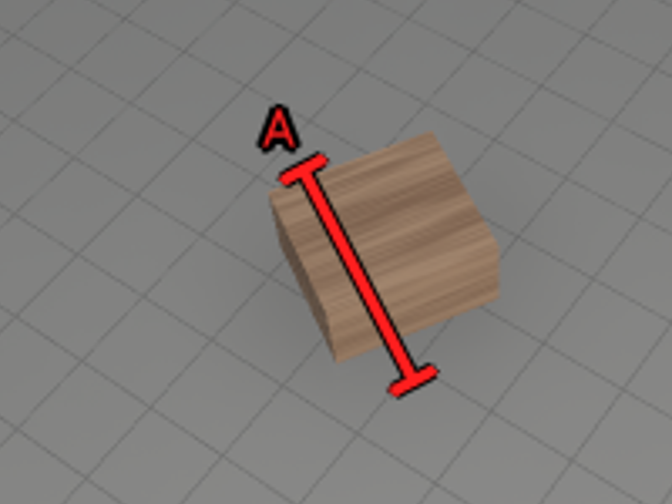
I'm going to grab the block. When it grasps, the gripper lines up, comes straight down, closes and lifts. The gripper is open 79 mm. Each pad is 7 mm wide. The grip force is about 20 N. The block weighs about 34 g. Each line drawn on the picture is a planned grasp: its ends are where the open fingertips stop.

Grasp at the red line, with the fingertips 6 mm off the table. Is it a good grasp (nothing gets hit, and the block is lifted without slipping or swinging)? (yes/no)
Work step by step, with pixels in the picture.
Open fingertips: (303, 169) and (413, 380)
Way in: clear.
The fingers overlap it by 20 mm from their tips.
Width at the pads: 43 mm
Once gripped, the pads press on it head-on.
Weight: about 34 g
Center of mass: (384, 245), 9 mm horizontally from the middle of where it's gripped
The pads can hold that.
Answer: yes
